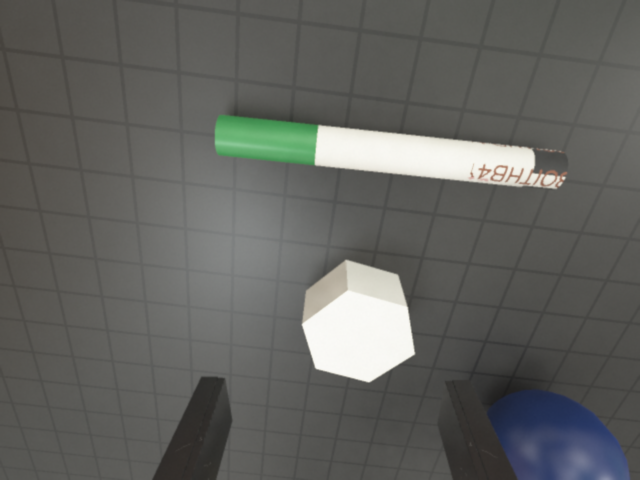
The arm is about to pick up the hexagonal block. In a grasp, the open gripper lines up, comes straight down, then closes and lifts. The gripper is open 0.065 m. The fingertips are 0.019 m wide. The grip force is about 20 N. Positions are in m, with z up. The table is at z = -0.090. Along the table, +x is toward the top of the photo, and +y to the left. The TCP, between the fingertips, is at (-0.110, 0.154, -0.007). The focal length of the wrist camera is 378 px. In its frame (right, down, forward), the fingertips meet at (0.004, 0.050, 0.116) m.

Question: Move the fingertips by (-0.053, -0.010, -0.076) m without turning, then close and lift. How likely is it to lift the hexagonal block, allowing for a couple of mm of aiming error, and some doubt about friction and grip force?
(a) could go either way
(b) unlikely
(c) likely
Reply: b
